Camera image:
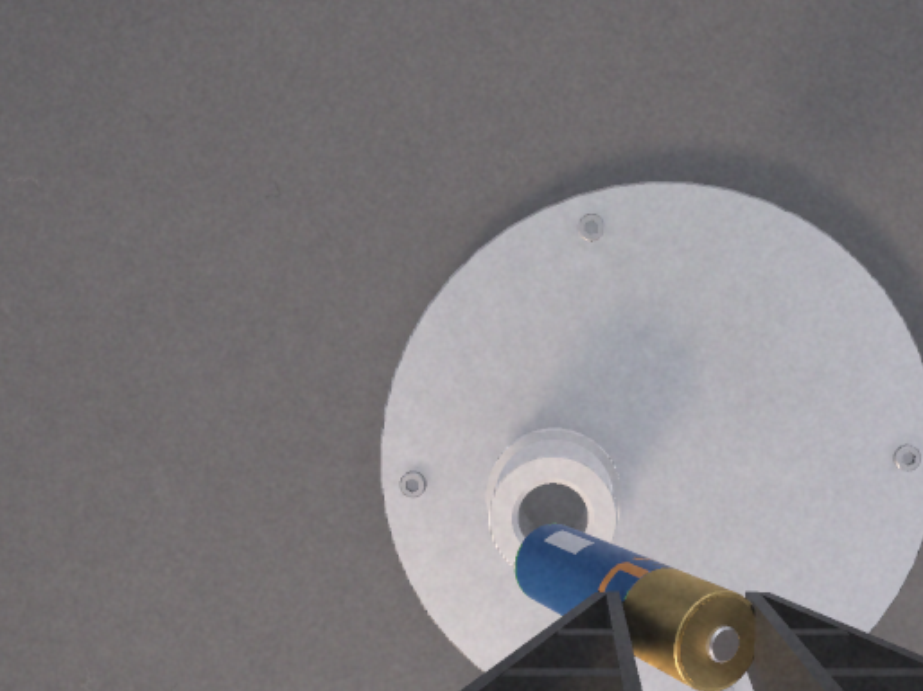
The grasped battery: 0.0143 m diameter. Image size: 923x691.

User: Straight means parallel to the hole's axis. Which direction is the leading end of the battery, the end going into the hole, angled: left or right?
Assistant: left
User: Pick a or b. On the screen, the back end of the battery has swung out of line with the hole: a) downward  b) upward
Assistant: b
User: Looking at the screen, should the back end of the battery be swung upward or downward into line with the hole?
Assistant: downward
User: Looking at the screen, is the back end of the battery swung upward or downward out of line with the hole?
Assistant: upward
